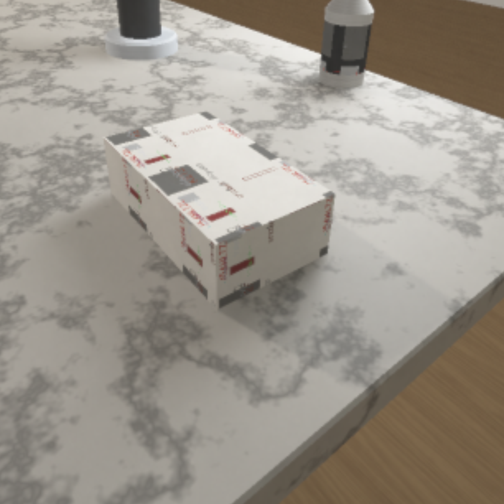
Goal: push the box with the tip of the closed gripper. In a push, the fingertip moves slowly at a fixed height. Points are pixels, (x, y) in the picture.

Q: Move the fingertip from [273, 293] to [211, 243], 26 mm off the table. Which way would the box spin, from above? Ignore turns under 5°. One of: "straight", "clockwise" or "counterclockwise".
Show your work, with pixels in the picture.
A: In the picture, it goes mostly left.
The center of mass is at [210, 193]. Projected to the push's height, it's at [210, 188].
The push's line passes below the center of mass.
Pushing left, below the center of mass, turns it clockwise.
Answer: clockwise
